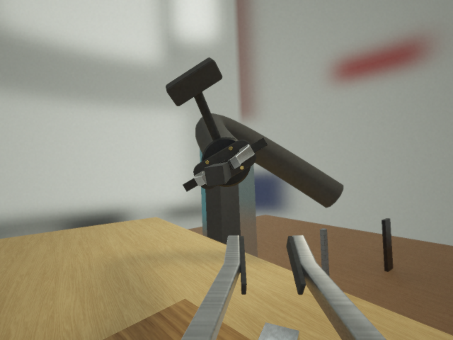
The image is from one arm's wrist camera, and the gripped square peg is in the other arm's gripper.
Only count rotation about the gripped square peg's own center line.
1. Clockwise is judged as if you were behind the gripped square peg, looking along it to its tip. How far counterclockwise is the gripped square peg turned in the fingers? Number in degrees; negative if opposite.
21
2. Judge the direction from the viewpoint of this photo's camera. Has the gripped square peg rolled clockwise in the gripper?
Yes
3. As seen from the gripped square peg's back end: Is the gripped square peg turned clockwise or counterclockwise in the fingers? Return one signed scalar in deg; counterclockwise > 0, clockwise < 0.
21
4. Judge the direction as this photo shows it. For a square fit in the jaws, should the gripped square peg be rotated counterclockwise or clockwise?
Counterclockwise
